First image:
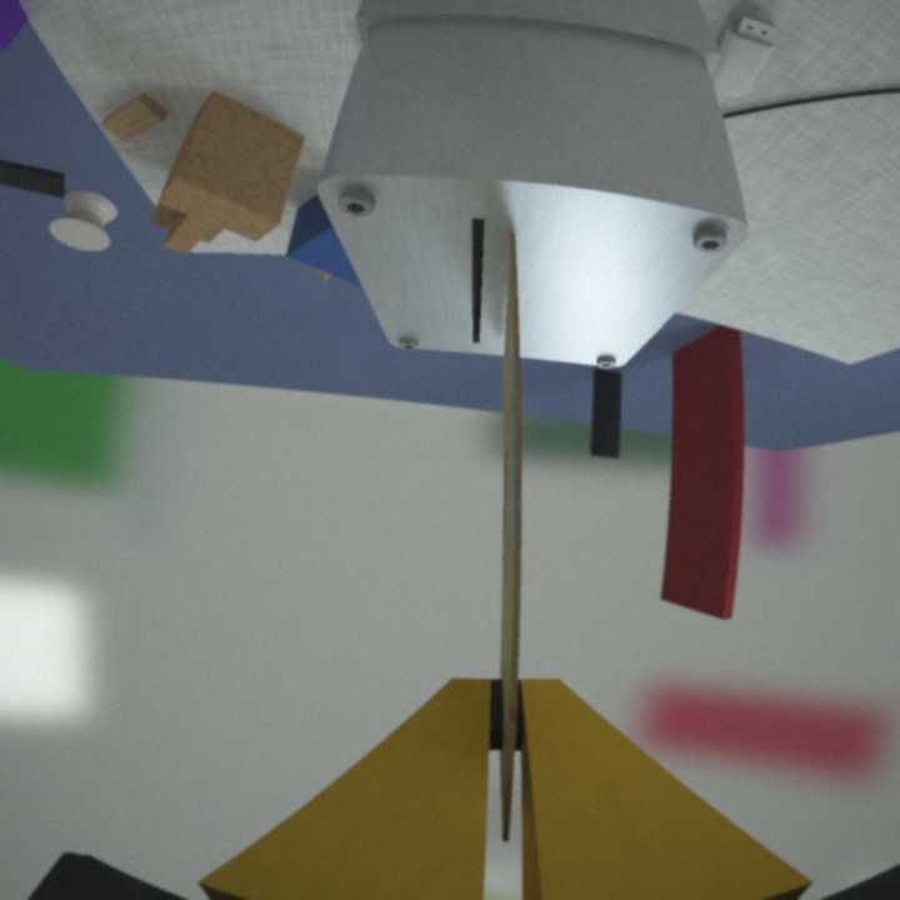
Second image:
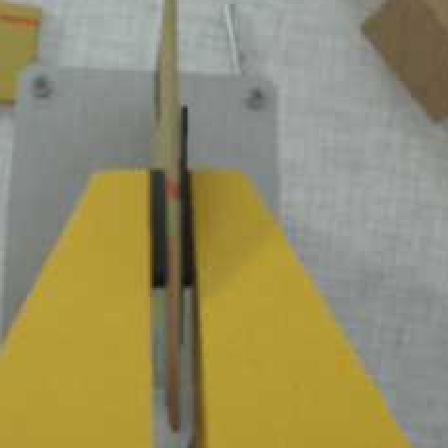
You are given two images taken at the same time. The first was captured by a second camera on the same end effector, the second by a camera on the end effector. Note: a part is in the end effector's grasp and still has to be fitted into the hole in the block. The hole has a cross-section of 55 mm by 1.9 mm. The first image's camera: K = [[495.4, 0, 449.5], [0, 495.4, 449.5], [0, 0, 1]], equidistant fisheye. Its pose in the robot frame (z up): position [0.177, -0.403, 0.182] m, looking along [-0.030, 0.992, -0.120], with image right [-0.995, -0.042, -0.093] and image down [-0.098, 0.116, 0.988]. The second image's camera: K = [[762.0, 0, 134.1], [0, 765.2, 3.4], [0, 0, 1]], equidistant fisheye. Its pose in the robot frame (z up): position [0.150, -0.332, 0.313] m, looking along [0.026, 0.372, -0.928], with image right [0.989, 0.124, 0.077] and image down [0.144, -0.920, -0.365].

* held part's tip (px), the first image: (508, 314)
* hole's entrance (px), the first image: (476, 296)
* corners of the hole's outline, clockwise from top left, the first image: (471, 219), (484, 220), (479, 342), (472, 342)
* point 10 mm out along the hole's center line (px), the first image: (472, 344)
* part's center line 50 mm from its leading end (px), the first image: (508, 576)
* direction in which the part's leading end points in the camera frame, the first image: [0.02, -0.98, 0.21]
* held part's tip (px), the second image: (154, 211)
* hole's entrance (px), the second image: (181, 223)
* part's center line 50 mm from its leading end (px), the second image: (163, 203)
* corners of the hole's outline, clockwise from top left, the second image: (180, 107), (188, 108), (182, 343), (173, 343)
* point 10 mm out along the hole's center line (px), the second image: (188, 219)
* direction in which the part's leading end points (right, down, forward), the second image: [0.00, 0.29, 0.96]
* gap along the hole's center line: 2.3 mm
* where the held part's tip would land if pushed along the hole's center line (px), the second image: (153, 212)
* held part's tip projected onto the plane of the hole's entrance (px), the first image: (508, 304)

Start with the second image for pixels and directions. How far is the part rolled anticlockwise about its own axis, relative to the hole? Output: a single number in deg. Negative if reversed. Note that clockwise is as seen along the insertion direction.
2

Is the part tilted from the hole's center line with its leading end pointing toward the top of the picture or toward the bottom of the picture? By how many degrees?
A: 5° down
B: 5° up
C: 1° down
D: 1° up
B

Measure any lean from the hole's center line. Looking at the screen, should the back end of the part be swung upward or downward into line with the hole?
upward

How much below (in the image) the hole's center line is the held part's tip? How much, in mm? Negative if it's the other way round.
-2.6
